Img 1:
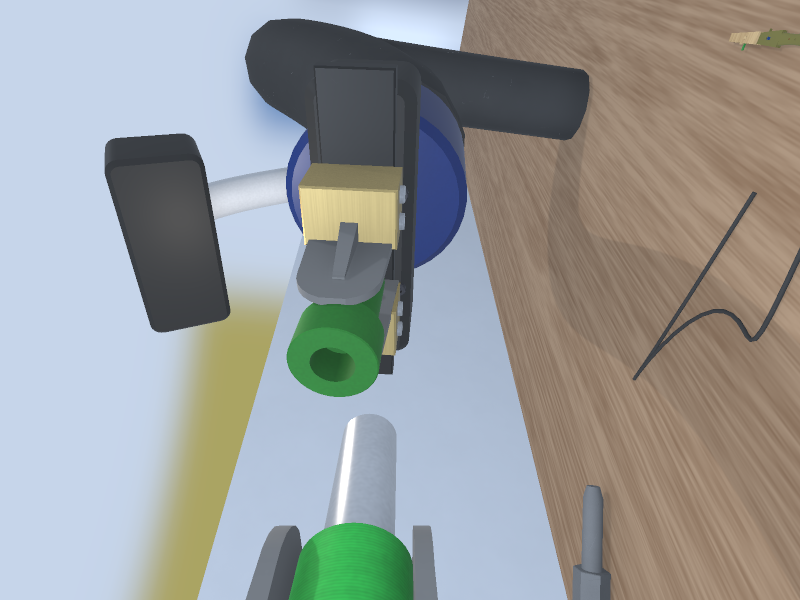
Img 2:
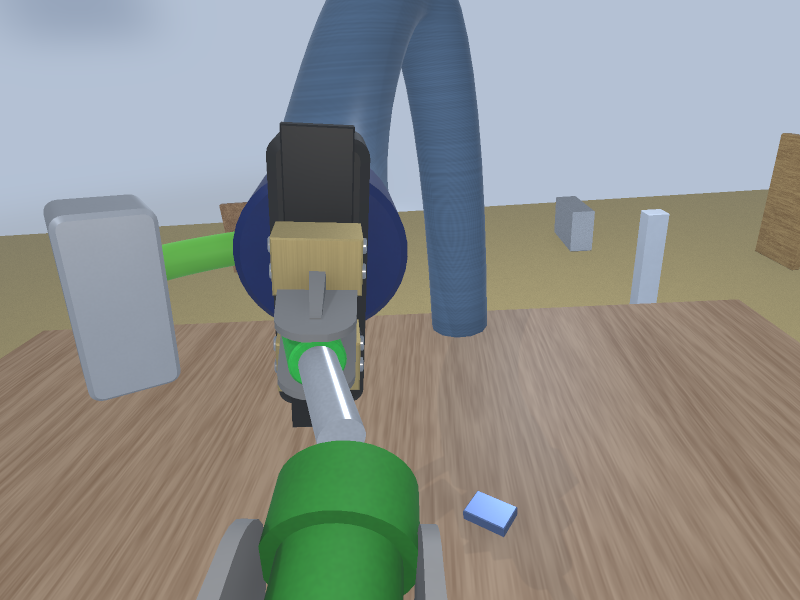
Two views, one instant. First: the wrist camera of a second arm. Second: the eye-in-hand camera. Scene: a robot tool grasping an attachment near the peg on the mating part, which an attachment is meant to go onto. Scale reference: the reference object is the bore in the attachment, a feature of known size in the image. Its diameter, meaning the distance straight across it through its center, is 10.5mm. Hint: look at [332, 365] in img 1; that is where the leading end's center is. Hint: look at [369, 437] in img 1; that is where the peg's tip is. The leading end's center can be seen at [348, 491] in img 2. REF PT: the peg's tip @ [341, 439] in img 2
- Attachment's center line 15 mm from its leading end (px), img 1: [343, 324]
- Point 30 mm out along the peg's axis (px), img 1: [377, 367]
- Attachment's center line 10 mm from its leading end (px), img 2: [340, 553]
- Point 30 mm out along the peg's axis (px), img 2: [382, 570]
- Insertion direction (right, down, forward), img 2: [-0.30, -0.42, 0.86]
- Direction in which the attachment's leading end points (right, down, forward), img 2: [0.00, -0.49, 0.87]
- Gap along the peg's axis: 23.2 mm
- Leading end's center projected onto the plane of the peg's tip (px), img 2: [322, 401]
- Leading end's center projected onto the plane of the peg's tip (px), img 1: [315, 419]
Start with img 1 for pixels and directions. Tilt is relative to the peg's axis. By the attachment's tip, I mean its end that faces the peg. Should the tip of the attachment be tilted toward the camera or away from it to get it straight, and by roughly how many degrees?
Toward the camera, 18°
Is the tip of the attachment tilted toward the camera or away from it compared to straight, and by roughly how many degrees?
Away from the camera, 18°
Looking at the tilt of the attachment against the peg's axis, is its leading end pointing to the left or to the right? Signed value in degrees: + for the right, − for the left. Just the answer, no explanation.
-1
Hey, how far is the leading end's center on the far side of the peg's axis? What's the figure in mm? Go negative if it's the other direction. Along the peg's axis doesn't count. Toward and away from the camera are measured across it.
-1.7
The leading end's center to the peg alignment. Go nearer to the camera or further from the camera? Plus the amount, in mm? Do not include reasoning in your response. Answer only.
1.7 mm further
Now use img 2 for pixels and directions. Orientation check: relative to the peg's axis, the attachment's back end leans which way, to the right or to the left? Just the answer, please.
Left
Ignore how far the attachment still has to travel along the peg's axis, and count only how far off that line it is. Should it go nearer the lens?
No
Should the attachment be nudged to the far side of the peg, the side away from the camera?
Yes
